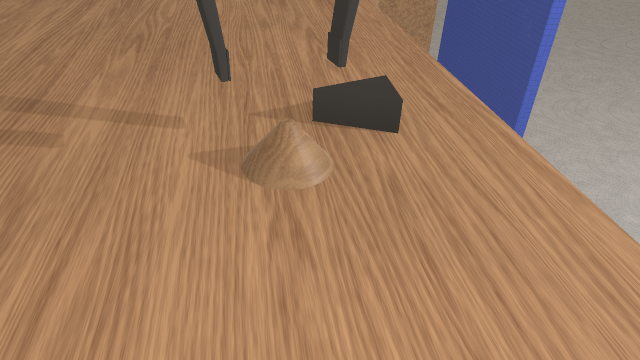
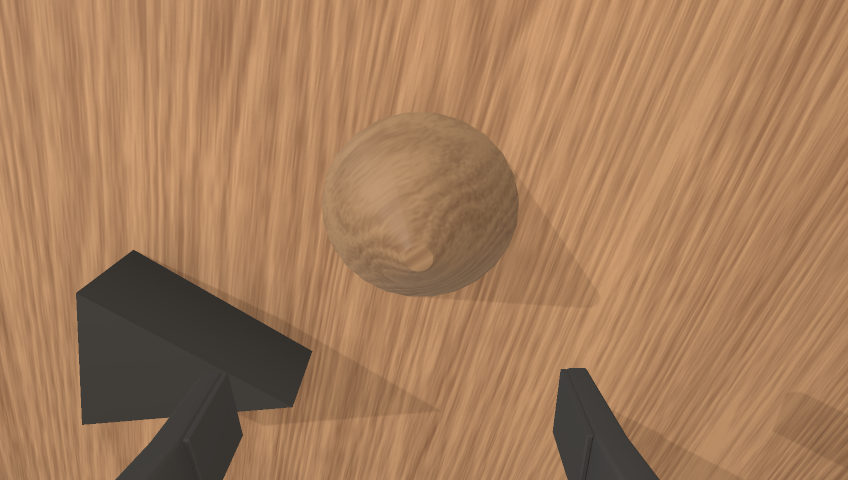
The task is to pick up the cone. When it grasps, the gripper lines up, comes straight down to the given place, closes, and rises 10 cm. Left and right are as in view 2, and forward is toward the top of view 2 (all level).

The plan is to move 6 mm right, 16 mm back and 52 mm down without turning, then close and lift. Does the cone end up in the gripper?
No.

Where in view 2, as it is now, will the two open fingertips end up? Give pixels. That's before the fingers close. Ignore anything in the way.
[308, 337] and [532, 334]

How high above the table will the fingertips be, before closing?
17 mm
